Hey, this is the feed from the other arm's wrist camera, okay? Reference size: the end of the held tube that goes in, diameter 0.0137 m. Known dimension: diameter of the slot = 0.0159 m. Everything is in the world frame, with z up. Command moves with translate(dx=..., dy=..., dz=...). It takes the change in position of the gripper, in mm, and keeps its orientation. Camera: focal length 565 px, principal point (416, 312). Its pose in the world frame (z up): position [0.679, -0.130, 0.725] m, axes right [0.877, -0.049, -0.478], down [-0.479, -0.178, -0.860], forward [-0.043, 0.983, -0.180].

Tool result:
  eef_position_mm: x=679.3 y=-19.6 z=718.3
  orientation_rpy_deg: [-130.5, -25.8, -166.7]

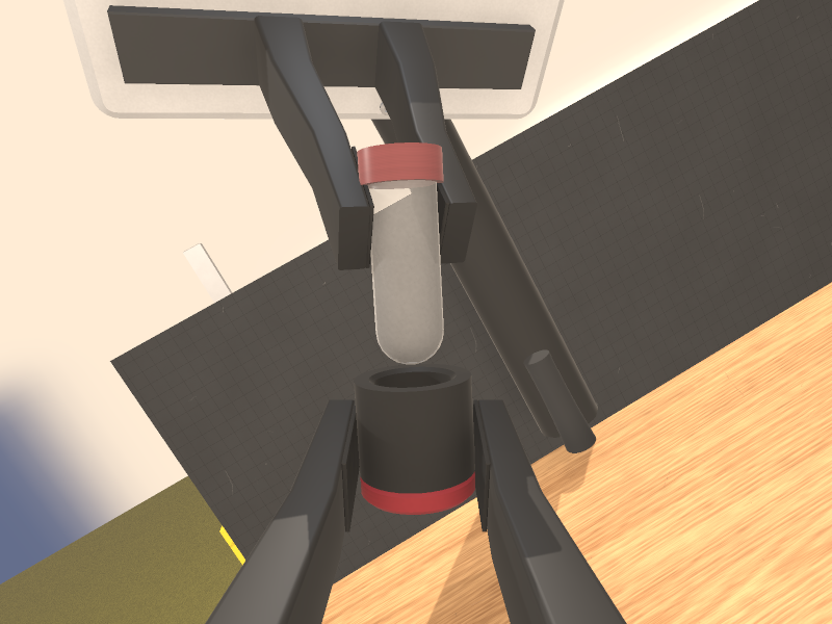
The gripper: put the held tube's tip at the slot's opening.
translate(dx=-1.2, dy=-0.2, dz=-2.5)
